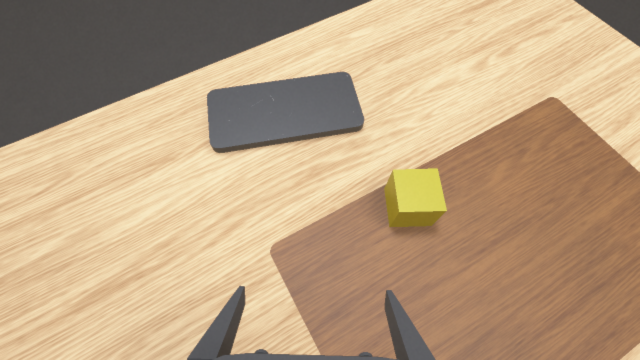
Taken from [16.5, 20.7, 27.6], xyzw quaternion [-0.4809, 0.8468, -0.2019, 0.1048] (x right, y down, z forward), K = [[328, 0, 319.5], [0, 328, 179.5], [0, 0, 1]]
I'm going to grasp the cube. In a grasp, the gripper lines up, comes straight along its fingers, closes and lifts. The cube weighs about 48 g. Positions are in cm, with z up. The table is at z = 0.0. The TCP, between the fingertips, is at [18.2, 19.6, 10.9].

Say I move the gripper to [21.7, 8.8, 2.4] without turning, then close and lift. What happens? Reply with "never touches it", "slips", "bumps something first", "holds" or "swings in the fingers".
holds

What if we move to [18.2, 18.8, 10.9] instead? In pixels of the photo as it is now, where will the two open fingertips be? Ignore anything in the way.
[260, 285] and [399, 289]

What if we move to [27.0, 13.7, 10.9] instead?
[271, 116] and [379, 120]

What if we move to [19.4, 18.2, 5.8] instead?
[272, 274] and [377, 277]
